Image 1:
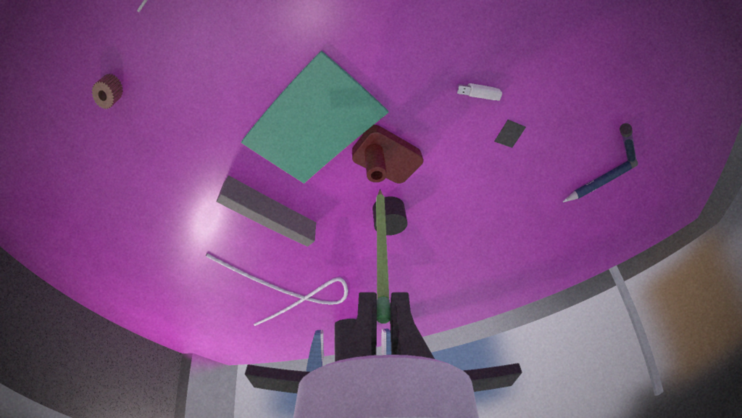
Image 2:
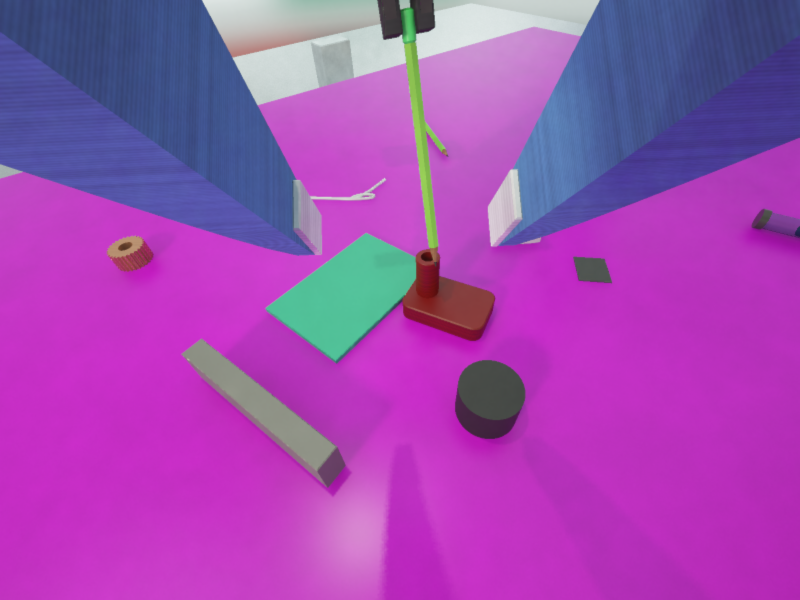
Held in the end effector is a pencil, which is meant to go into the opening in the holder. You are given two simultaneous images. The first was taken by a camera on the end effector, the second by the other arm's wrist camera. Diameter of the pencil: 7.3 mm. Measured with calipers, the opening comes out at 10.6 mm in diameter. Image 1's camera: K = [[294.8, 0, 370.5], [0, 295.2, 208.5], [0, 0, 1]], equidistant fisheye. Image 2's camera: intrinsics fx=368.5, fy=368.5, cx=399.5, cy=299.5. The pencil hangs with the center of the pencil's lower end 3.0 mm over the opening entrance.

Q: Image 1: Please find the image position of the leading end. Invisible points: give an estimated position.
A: [380, 189]
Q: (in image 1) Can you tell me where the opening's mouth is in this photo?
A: [376, 175]
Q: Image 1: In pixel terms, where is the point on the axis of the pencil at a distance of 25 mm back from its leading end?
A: [380, 203]
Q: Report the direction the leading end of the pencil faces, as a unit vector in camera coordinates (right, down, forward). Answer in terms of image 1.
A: [0.01, -0.52, 0.86]
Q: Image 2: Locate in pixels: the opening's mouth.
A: [427, 256]
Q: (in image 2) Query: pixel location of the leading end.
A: [435, 266]
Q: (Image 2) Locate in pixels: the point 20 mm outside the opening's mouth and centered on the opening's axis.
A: [428, 234]
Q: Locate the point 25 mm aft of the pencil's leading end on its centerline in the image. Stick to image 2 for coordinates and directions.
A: [432, 232]
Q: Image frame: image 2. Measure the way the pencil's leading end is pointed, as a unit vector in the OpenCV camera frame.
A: [0.15, 0.84, 0.52]
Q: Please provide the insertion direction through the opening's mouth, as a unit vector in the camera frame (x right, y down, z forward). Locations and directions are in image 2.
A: [0.04, 0.67, 0.74]
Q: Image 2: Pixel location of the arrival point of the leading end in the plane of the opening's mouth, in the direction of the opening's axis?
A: [435, 269]
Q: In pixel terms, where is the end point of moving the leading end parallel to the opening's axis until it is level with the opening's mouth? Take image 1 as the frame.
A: [379, 187]
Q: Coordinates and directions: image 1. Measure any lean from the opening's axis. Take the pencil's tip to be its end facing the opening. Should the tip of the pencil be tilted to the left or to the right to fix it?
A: The tip should be tilted to the left.
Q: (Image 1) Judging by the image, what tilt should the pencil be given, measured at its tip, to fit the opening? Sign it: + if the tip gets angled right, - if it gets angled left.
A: -2°
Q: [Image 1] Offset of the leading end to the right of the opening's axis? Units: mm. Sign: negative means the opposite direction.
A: 1
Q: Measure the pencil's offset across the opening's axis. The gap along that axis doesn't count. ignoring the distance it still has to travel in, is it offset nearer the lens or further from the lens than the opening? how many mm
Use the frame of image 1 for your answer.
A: further from the lens, 14 mm
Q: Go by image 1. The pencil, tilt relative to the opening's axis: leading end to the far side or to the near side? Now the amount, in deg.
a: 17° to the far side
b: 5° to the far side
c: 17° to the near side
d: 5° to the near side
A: a
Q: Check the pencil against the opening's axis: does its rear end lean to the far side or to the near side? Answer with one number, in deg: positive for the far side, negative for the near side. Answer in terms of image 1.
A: -17
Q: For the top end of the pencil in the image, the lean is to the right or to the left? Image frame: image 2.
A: left
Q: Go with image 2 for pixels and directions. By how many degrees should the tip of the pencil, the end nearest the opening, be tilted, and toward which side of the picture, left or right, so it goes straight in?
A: 8° to the left
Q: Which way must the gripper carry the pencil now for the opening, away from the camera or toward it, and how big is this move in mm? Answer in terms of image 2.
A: Away from the camera, 13 mm.
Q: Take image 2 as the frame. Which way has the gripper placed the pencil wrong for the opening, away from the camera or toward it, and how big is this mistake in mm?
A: Toward the camera, 13 mm.
